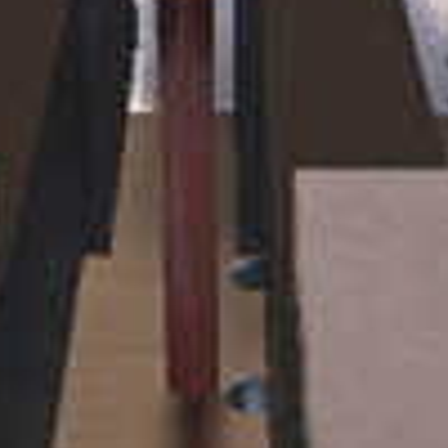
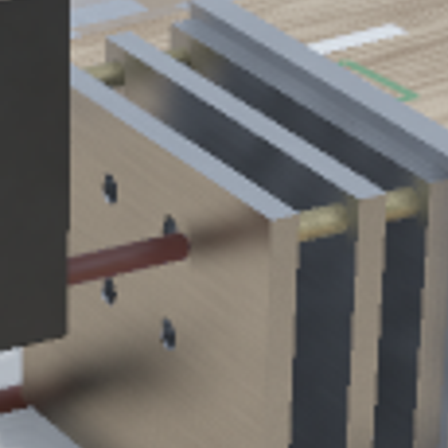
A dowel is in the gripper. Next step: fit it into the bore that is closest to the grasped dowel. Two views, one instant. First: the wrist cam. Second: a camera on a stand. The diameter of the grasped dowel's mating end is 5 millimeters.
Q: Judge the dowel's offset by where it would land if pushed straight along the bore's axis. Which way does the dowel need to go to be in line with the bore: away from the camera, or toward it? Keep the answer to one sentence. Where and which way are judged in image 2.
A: It needs to go away from the camera.
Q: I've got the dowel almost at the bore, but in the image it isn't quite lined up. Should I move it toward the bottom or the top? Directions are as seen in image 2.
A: top
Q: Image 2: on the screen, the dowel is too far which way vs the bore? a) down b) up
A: a
